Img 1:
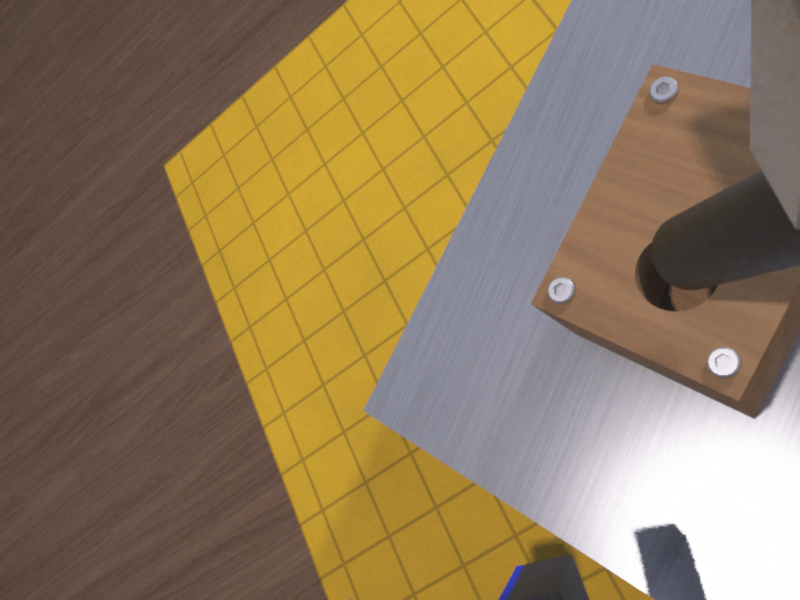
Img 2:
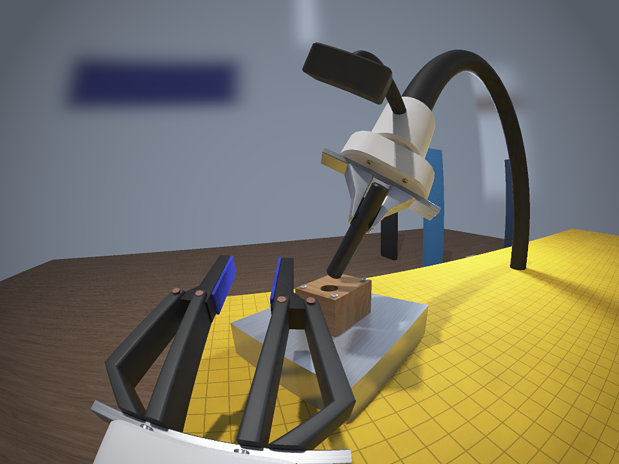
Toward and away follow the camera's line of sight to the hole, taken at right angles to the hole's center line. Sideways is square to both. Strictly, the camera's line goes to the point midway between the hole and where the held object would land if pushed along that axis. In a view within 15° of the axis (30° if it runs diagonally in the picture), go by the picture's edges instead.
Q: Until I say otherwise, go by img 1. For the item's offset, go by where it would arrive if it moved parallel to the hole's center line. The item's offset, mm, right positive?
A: 3 mm

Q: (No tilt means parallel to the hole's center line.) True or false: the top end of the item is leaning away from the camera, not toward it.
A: False

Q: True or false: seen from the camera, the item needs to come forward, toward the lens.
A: False

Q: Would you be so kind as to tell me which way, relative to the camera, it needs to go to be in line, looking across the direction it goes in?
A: Away from the camera

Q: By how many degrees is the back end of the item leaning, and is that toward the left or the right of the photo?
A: 21°, toward the right.
